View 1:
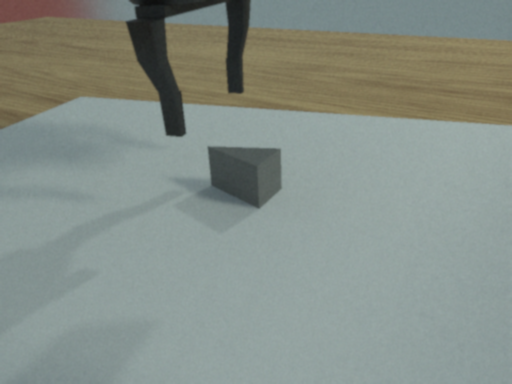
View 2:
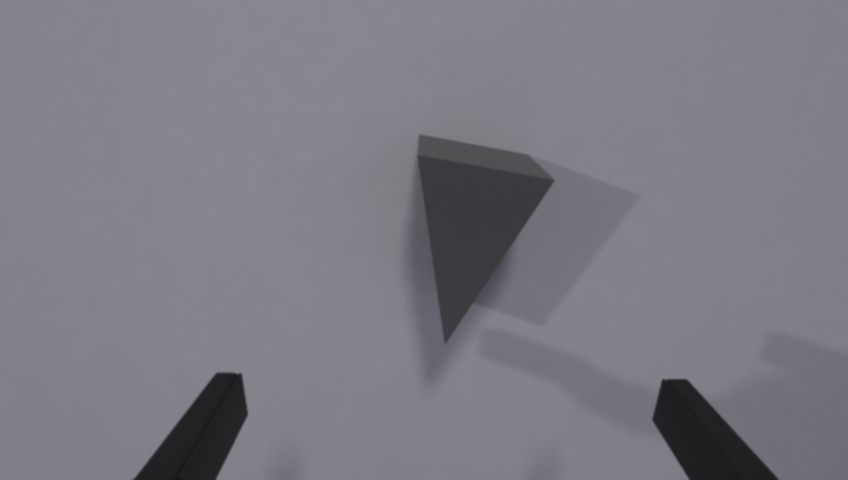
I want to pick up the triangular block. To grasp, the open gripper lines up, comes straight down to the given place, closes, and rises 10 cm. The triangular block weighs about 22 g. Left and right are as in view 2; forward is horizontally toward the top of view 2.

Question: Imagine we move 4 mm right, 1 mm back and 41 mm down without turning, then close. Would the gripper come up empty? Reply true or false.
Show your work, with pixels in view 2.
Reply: Open fingertips: (309, 301) and (605, 305)
Their height above the table: 15 mm
Way in: clear.
The fingers overlap it by 16 mm from their tips.
Width at the pads: 5 mm
Once gripped, the pads press on it about 20° from head-on.
Weight: about 22 g
Center of mass: (466, 213), 28 mm horizontally from the middle of where it's gripped
The pads can hold that.
Answer: false

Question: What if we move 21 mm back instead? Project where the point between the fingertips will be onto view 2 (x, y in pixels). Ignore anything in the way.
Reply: (449, 468)

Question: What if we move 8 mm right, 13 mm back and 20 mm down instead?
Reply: (475, 384)

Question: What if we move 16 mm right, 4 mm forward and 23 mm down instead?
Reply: (510, 323)
